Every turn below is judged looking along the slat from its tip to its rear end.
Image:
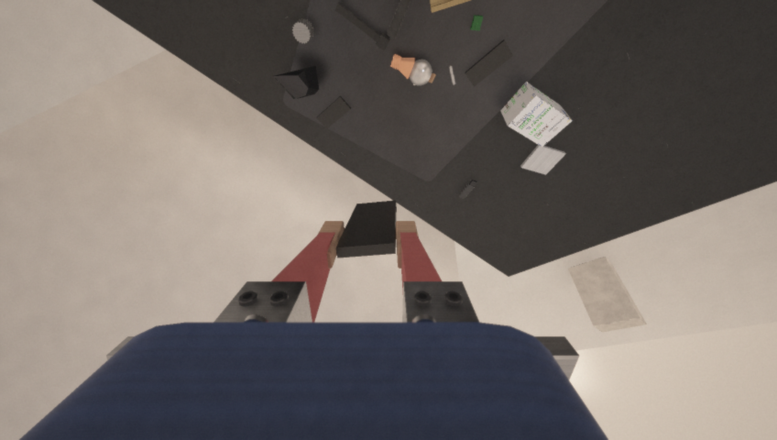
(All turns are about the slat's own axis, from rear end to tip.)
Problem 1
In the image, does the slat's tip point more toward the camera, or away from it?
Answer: Away

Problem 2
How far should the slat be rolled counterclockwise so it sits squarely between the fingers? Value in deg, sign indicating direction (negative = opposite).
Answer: 6.1

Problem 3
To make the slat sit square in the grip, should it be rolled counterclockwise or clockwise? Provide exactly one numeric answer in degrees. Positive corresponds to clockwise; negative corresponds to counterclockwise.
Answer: -6.1
